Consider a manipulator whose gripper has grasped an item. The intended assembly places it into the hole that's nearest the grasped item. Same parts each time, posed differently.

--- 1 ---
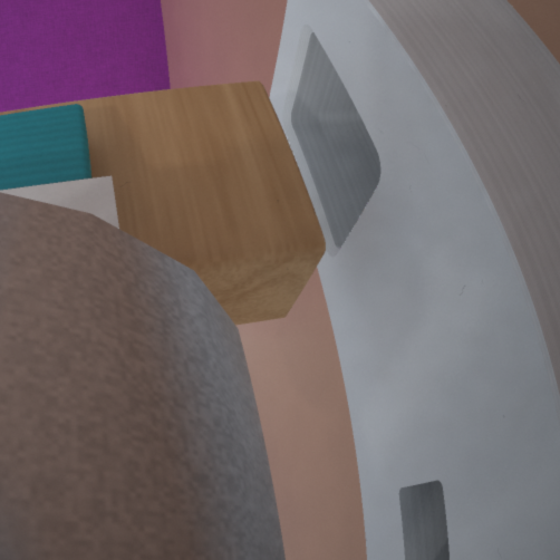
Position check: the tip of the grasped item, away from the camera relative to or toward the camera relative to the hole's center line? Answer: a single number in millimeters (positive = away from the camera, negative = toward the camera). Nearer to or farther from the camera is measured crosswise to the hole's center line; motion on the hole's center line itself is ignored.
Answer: -10
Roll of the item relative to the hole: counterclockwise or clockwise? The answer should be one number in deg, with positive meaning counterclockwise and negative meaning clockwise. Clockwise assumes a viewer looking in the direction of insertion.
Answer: 0
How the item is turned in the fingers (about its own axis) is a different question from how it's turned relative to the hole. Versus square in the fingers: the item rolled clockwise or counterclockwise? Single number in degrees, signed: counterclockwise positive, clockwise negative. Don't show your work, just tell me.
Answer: -13
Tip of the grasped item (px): (277, 199)

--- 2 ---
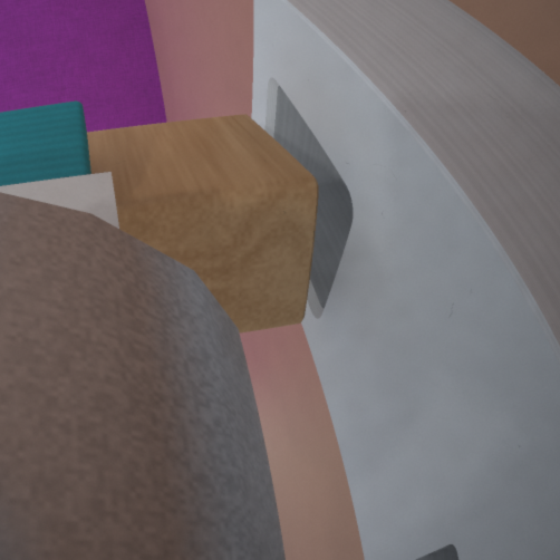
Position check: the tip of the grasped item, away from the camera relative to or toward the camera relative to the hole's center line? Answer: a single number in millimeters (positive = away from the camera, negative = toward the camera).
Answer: -2
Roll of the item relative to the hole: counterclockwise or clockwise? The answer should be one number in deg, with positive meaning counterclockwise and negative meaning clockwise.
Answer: 17
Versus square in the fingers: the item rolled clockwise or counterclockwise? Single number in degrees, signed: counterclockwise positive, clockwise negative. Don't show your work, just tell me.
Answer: 17
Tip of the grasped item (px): (276, 208)

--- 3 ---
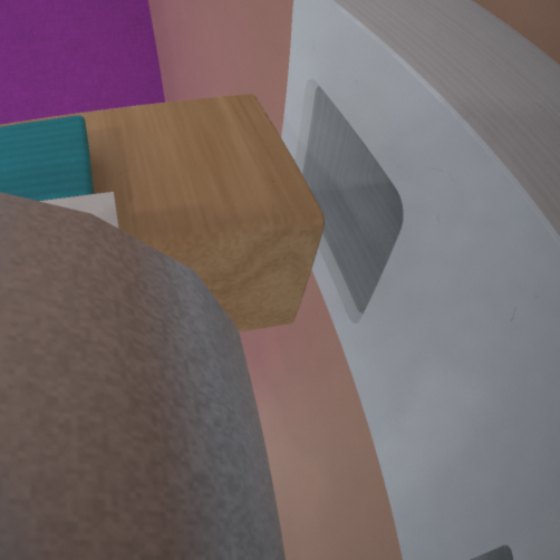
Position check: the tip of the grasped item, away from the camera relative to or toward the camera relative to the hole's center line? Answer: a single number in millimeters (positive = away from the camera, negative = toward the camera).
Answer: 0
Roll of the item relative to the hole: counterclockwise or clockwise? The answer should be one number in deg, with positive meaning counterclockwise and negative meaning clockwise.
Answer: 0
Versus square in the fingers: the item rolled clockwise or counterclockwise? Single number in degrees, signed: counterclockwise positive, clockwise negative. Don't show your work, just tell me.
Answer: 0
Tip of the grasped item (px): (277, 203)

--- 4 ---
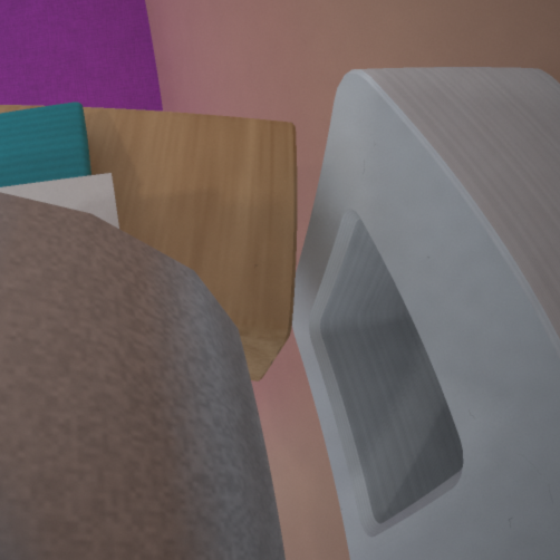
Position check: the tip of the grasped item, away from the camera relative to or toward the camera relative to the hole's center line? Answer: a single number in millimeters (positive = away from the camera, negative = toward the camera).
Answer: 17
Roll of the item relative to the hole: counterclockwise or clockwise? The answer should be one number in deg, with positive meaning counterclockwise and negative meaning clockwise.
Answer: -15
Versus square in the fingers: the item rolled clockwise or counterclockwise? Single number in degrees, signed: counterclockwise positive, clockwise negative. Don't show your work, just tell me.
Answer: -15
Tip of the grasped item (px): (282, 256)

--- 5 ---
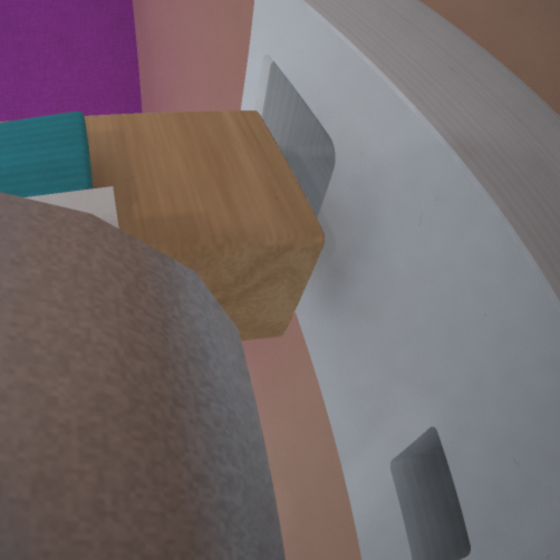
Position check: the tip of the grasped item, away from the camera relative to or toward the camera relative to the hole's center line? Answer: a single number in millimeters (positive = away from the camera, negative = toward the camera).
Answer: -18
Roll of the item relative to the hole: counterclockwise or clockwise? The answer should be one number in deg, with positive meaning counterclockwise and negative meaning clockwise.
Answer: 0
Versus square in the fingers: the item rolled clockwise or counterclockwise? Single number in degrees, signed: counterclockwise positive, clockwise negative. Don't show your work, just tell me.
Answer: 0
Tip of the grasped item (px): (273, 219)
